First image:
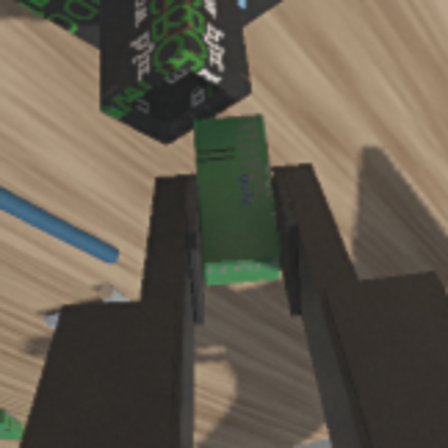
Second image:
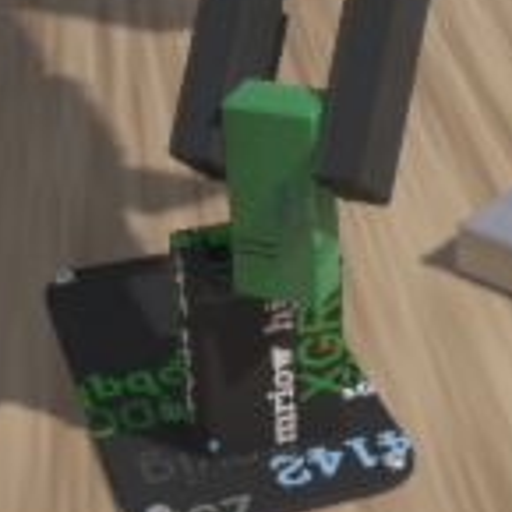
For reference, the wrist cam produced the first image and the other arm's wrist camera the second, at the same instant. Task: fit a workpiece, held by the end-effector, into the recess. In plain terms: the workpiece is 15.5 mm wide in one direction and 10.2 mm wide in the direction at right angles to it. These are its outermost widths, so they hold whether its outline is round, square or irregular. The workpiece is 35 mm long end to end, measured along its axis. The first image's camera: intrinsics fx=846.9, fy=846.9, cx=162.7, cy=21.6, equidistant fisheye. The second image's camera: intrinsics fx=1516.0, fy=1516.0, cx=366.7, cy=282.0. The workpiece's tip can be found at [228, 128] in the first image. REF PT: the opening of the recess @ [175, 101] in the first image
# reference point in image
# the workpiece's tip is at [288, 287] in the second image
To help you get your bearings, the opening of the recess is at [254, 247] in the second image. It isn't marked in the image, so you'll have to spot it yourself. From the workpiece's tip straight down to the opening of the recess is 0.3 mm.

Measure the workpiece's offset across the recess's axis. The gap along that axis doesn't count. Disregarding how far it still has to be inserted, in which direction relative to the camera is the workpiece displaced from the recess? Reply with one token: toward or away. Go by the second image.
toward
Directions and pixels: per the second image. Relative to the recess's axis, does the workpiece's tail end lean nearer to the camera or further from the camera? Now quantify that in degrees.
0°
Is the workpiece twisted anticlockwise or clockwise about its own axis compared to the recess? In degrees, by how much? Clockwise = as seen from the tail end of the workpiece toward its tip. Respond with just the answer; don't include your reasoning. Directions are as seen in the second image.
Clockwise, 40°
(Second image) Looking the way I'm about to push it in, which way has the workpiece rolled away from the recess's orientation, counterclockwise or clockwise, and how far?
Clockwise, 40°.
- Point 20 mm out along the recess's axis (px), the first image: [181, 181]
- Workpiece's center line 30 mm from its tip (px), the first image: [240, 249]
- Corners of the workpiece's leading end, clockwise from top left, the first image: [195, 119], [260, 113], [261, 136], [197, 141]
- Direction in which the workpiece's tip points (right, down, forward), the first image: [-0.03, -0.75, 0.66]
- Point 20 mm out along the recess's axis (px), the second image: [250, 144]
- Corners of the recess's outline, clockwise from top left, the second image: [200, 240], [289, 224], [309, 253], [217, 270]
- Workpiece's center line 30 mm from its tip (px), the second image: [279, 126]
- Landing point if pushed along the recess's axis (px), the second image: [288, 289]
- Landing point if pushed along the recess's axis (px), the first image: [228, 126]
